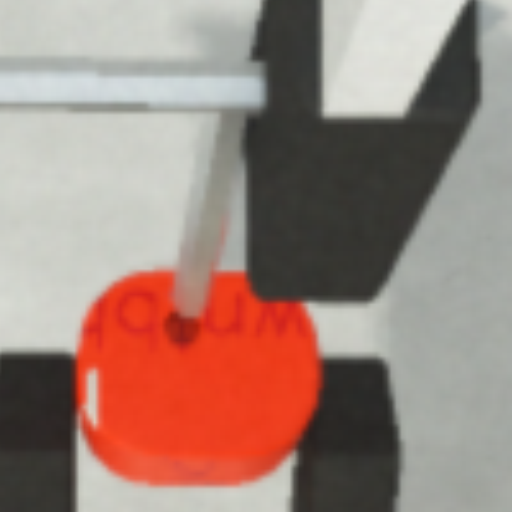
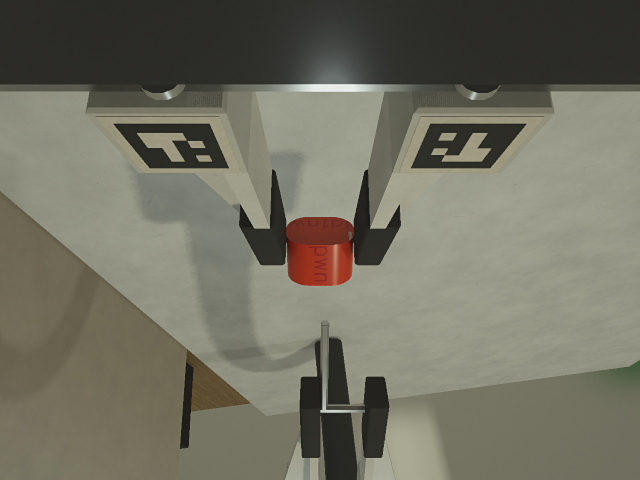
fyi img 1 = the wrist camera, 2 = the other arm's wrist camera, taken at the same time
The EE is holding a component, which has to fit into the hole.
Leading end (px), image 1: (190, 300)
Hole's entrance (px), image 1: (182, 326)
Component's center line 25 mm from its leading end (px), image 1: (209, 211)
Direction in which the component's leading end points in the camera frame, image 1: [-0.01, 0.31, 0.95]
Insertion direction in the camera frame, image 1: [-0.01, 0.31, 0.95]
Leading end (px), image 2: (325, 322)
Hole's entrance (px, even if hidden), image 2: (324, 265)
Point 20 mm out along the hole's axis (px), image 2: (323, 308)
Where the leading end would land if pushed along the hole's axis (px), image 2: (325, 271)
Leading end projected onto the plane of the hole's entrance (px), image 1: (178, 364)
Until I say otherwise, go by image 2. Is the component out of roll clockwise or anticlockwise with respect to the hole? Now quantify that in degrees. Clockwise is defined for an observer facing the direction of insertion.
Hard to tell from this view: probably between 28° clockwise and 8° anticlockwise. A closer look or another angle would help.
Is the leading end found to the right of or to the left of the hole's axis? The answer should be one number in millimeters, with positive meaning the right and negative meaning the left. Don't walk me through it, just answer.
+0.4
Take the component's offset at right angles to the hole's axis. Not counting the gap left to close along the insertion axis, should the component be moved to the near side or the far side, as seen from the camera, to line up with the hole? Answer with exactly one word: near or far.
far
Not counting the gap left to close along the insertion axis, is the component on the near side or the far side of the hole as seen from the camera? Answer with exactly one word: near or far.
near
